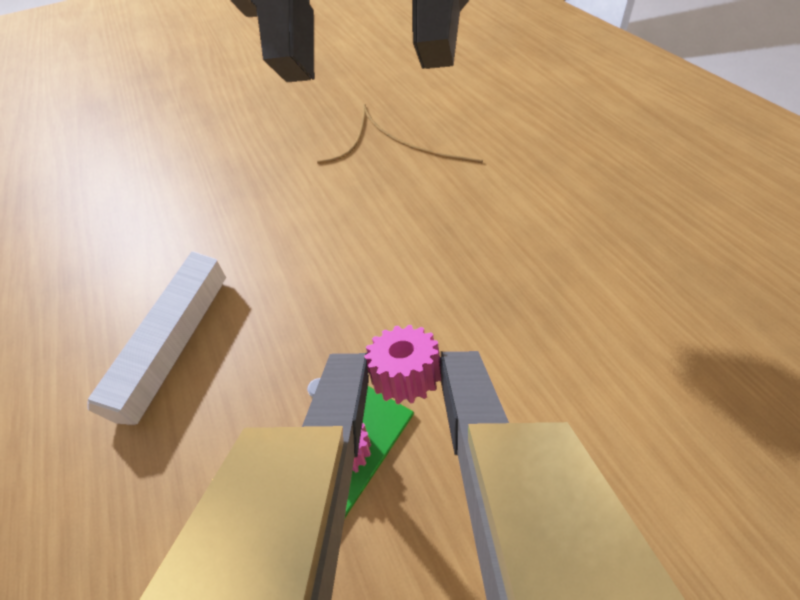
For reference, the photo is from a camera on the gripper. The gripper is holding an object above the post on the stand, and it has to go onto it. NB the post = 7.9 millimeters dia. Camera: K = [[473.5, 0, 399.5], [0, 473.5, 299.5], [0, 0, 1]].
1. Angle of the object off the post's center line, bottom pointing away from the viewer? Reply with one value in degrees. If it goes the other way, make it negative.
-14
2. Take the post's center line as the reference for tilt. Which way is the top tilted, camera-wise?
Away from the camera.
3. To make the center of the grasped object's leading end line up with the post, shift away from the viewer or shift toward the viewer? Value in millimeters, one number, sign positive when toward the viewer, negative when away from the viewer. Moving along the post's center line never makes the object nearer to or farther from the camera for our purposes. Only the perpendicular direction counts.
-10.9
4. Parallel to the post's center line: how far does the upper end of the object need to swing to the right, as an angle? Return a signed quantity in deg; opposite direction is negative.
0
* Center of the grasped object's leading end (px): [406, 376]
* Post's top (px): [317, 386]
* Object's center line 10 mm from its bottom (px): [402, 355]
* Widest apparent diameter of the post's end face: 18 px
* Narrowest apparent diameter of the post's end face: 15 px
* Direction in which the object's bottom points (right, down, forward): [0.14, 0.79, 0.60]
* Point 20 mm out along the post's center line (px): [305, 357]
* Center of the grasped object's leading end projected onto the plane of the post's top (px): [408, 388]
